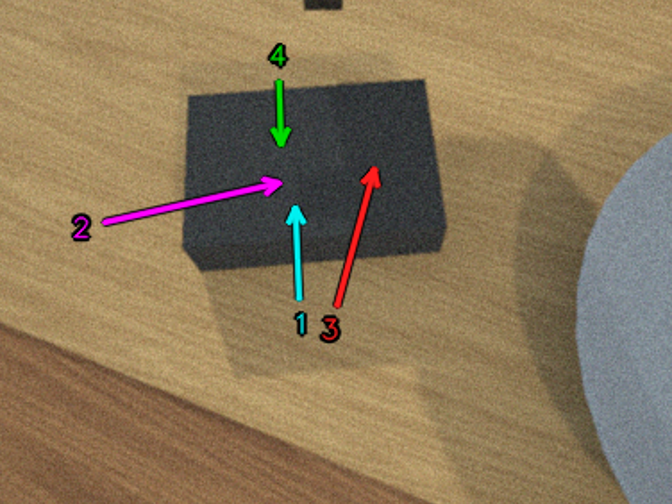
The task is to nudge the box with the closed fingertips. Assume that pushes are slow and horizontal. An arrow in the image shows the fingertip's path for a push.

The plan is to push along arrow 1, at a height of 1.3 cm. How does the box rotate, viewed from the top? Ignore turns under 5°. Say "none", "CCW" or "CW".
CW
